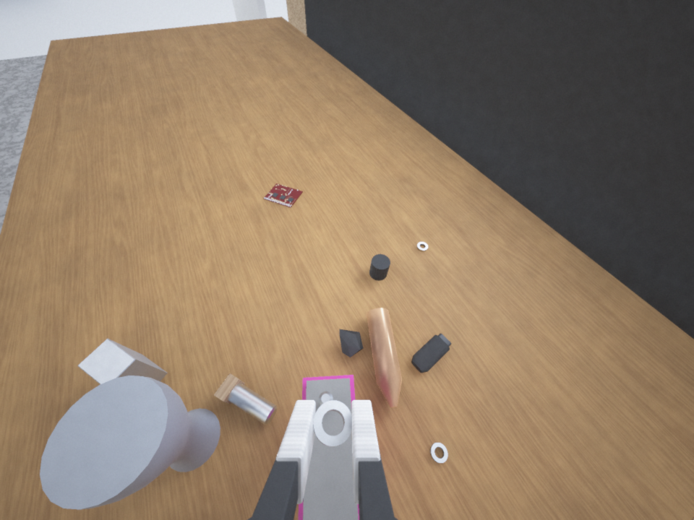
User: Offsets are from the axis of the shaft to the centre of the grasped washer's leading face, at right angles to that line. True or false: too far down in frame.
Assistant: True

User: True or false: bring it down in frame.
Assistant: False

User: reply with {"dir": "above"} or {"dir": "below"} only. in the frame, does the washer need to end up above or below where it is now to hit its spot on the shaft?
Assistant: {"dir": "above"}

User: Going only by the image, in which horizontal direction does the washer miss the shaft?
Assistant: Rightward
